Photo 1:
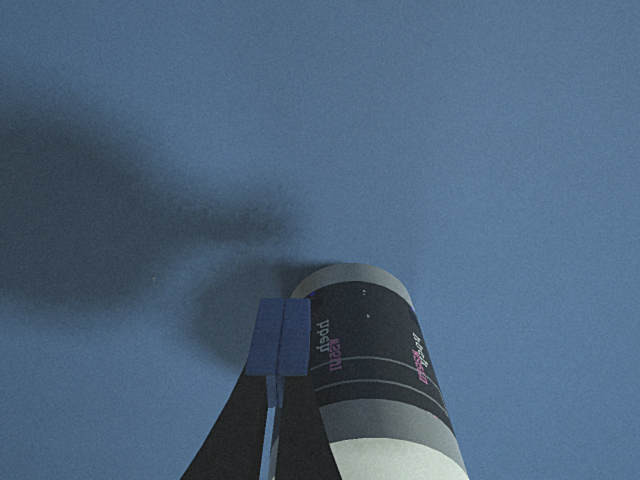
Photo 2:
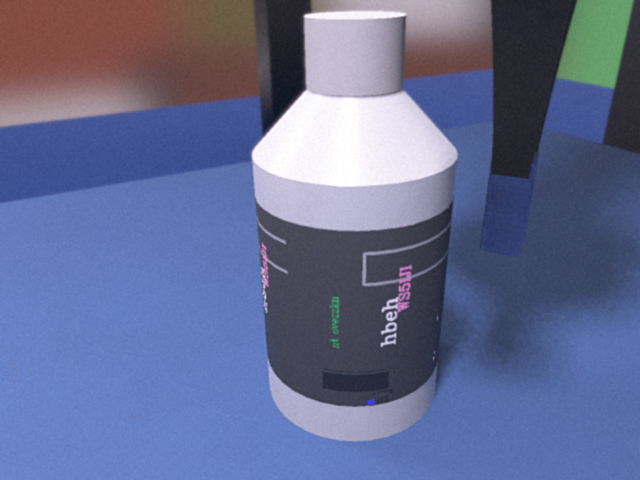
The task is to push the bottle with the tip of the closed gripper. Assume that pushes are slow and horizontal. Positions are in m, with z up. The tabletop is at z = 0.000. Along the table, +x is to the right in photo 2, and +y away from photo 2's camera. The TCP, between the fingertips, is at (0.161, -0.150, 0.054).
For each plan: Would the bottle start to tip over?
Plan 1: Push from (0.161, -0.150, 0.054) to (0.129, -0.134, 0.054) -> No
